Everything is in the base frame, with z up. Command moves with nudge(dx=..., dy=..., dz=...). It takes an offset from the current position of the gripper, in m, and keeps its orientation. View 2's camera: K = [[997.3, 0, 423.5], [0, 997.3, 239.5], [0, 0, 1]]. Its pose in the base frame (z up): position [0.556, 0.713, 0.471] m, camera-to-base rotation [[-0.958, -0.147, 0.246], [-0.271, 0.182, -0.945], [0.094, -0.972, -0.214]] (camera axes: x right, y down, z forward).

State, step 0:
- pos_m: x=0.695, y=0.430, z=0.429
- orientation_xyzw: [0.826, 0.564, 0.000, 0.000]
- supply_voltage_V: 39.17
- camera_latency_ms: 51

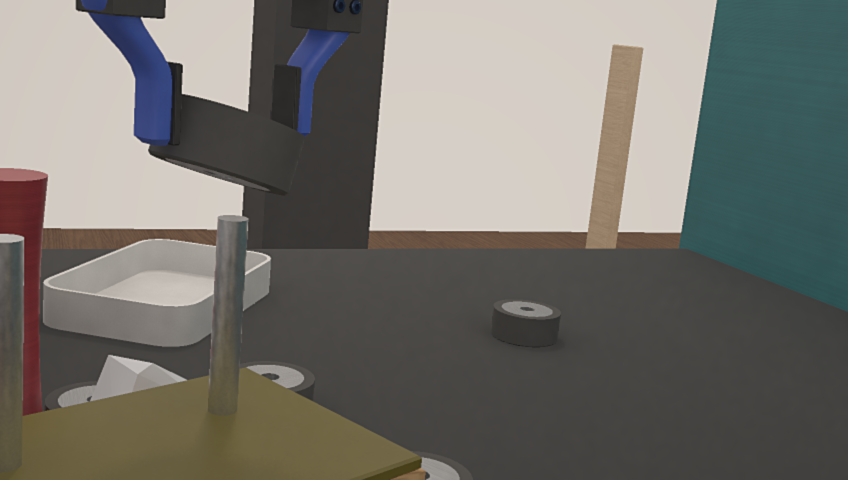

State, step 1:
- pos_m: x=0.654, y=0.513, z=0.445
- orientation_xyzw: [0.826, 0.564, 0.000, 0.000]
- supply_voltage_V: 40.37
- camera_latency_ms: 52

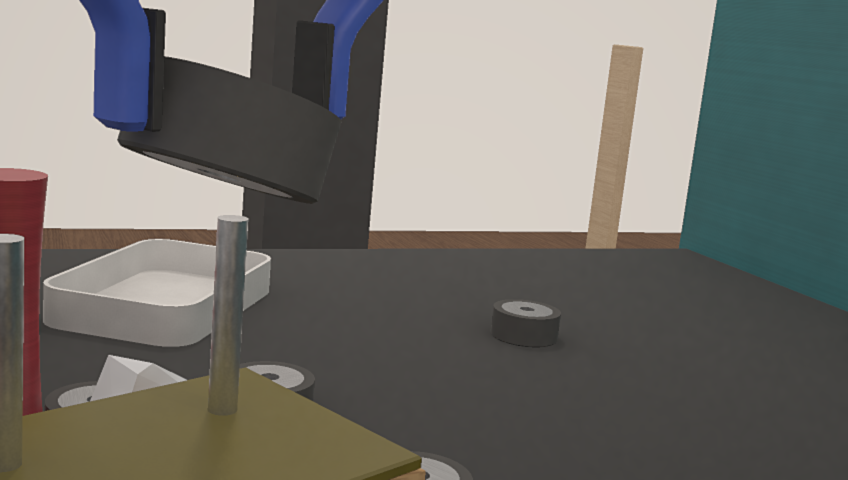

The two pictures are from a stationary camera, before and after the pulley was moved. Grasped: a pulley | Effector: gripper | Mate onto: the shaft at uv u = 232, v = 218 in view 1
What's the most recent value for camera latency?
52 ms
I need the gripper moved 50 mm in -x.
nudge(dx=-0.050, dy=0.000, dz=0.000)
